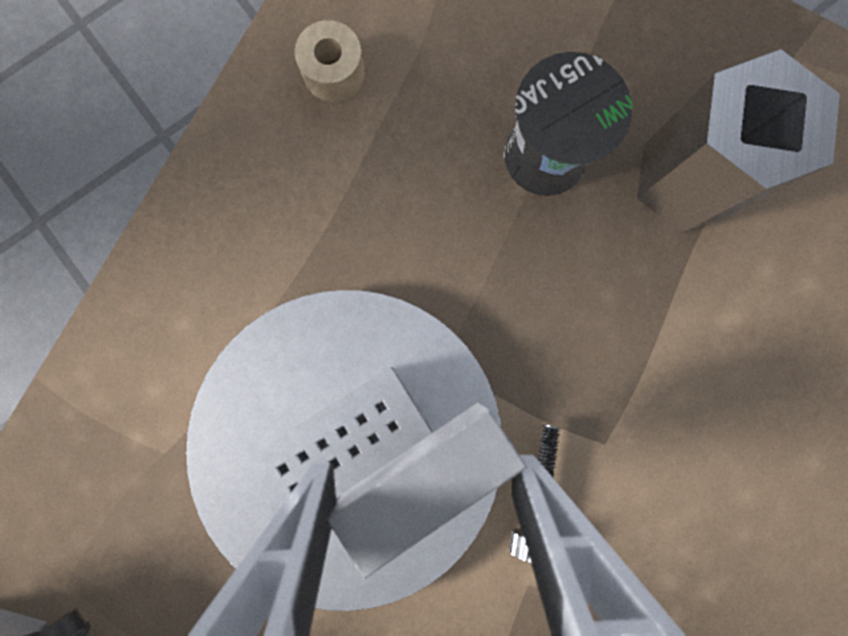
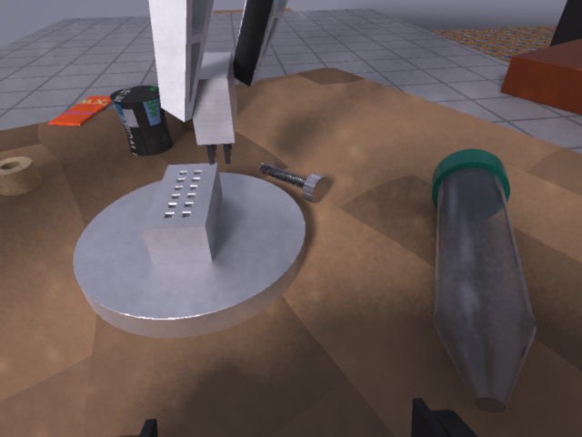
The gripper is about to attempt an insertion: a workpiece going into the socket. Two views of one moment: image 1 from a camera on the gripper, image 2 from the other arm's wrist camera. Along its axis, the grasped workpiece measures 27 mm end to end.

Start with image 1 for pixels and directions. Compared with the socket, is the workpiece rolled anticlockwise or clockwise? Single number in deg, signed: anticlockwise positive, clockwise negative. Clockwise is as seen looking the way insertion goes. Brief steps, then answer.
Across its leading end, its midline runs from (371, 502) to (479, 429)
Matched to the socket, that would run from (370, 501) to (480, 430)
So it's rolled about 1° anticlockwise
Answer: 1
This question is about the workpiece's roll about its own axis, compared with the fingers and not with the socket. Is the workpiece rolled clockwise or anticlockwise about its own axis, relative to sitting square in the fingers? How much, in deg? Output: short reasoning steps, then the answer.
Across its leading end, its midline runs from (371, 502) to (479, 429)
Square in the fingers, that would run from (360, 468) to (490, 462)
So it's rolled about 31° anticlockwise
Answer: Anticlockwise, 31 deg
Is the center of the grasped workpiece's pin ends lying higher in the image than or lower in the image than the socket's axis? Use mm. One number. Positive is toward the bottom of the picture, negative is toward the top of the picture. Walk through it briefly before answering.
Leading end at (425, 465), socket at (338, 448)
Gap along the axis ≈ 8.8 mm
Pushed straight in, it lands at (425, 458)
Its miss has a component of 11.2 px toward the bottom of the picture
Scale that way ≈ 4.57 px/mm
Offset = 11.2 / 4.57 = 2.5 mm
Answer: 2.5
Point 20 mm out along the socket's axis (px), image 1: (323, 462)
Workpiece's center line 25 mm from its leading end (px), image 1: (427, 490)
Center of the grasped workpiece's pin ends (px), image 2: (222, 145)
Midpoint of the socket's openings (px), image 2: (184, 191)
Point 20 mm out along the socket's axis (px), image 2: (171, 135)
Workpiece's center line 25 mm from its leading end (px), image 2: (212, 71)
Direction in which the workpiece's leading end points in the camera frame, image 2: [0.01, 0.80, 0.60]
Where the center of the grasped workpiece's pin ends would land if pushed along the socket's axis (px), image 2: (225, 167)
